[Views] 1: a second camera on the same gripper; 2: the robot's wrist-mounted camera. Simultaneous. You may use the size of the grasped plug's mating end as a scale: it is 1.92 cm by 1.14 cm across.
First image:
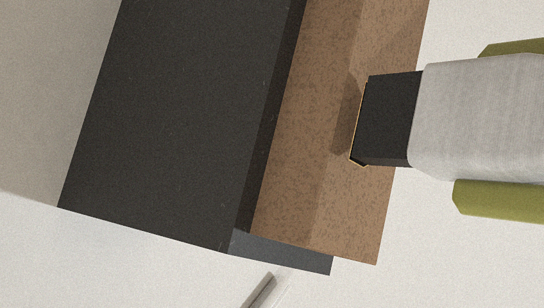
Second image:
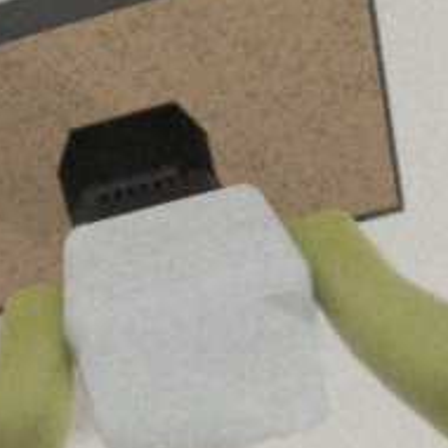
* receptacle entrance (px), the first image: (369, 127)
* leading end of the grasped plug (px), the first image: (373, 123)
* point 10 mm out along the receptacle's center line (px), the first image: (406, 129)
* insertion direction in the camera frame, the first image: [-0.76, -0.07, 0.65]
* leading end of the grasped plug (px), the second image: (159, 222)
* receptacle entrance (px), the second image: (133, 162)
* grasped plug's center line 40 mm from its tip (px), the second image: (205, 381)
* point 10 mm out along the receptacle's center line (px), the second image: (136, 174)
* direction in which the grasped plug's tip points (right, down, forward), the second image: [-0.01, -0.47, 0.89]
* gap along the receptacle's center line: 5.6 mm
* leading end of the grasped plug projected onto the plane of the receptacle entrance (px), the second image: (157, 214)
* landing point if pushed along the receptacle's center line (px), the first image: (353, 123)
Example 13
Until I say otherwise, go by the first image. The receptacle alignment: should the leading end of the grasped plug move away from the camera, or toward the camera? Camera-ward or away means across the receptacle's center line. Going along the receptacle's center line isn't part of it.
away
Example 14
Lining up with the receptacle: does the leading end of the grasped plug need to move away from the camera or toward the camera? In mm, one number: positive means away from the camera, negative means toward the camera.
7.5
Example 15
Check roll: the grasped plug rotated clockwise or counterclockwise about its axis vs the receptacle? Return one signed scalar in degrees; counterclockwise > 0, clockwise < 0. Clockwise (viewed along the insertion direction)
0
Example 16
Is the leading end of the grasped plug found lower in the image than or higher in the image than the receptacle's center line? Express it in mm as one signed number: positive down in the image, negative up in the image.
-0.9
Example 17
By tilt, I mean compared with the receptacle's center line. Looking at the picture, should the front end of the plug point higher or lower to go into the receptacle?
higher
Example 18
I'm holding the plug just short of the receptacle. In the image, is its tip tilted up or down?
Down
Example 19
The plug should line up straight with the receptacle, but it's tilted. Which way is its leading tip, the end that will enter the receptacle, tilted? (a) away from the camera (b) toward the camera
a
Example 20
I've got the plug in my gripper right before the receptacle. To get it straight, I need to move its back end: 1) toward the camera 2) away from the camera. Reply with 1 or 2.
2
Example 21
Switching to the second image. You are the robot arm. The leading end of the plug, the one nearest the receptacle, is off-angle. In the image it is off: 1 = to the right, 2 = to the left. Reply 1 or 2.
2
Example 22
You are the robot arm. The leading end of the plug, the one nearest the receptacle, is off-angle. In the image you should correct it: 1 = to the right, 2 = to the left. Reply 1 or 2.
1
